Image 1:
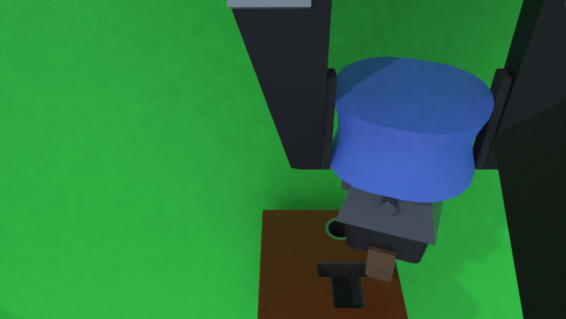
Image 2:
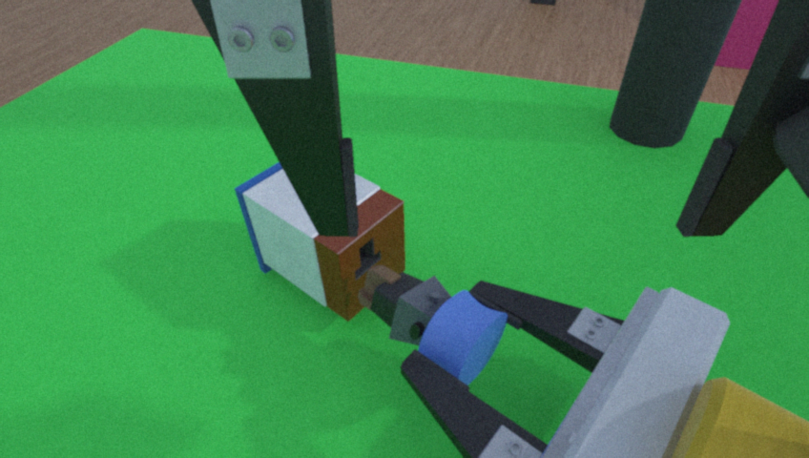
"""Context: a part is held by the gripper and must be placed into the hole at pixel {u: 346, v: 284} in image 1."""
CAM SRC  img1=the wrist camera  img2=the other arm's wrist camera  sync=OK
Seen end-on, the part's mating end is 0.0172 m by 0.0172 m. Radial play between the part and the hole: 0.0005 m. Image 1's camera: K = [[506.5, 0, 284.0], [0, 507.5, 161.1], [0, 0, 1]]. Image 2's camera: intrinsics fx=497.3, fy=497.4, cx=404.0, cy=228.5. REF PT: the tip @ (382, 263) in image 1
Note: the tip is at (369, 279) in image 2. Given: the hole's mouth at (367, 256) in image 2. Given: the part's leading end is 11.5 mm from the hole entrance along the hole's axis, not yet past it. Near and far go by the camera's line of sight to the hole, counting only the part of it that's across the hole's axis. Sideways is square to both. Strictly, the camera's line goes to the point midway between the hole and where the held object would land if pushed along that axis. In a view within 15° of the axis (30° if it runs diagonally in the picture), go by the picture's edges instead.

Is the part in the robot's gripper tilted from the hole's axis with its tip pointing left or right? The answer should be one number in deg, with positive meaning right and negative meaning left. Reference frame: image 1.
1

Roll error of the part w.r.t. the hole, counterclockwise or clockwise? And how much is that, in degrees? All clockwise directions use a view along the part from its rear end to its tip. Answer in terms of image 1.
clockwise, 20°

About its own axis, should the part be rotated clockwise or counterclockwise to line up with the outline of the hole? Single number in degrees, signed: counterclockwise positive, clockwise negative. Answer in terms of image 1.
20
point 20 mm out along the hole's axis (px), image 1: (351, 244)
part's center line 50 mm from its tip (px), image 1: (402, 139)
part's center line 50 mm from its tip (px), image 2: (454, 333)
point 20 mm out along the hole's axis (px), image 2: (397, 275)
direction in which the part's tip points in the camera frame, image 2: [-0.78, -0.43, 0.46]
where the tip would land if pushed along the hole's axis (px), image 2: (352, 268)
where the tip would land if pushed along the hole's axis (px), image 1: (378, 284)
